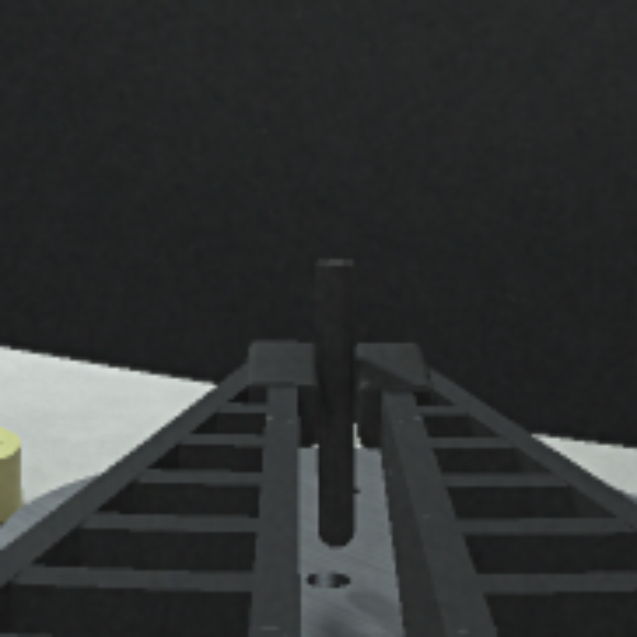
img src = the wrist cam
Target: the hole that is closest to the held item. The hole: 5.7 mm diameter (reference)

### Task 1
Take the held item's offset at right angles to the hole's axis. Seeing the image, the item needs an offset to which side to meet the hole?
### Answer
The left

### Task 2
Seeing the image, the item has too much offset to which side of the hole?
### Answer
The right
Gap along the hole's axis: 4 mm
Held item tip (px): x=336, y=546
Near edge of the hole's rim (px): x=328, y=587
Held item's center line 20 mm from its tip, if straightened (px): x=340, y=387
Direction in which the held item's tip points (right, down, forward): [0.01, 1.00, 0.08]
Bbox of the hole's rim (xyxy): [305, 572, 351, 587]
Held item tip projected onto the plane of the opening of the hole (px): x=335, y=580
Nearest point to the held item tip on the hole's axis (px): x=329, y=546

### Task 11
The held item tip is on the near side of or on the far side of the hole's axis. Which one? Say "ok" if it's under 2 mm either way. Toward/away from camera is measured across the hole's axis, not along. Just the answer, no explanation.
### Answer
ok
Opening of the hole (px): x=328, y=580
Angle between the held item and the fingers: 93°
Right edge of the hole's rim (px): x=351, y=580
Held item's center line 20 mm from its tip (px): x=336, y=388
